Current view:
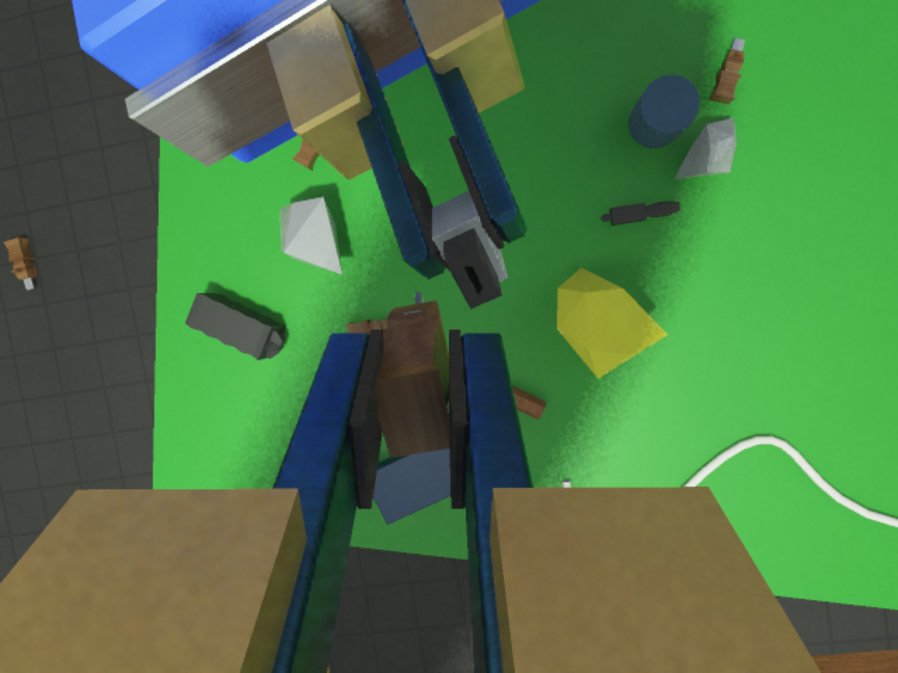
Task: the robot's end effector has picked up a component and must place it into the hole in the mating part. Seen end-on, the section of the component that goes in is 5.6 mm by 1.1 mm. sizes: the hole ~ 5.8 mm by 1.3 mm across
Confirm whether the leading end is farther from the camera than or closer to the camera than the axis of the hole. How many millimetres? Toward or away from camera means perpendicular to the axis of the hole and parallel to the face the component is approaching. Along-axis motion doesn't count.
farther, 3.8 mm
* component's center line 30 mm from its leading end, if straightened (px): (418, 419)
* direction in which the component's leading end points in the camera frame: [-0.01, -0.46, 0.89]

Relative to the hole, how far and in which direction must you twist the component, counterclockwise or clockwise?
Twist it 15° counterclockwise.

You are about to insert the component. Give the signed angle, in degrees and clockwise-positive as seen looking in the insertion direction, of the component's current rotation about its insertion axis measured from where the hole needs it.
+15°
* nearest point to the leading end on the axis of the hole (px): (474, 280)
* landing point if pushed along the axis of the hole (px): (421, 301)

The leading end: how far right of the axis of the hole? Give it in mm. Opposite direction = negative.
-9.2

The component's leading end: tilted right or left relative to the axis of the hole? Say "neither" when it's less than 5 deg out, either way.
neither
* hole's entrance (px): (474, 279)
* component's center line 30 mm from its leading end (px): (414, 400)

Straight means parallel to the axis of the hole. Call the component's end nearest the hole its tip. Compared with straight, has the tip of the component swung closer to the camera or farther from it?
farther
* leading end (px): (421, 302)
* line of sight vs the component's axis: 24 deg
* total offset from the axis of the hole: 10.0 mm
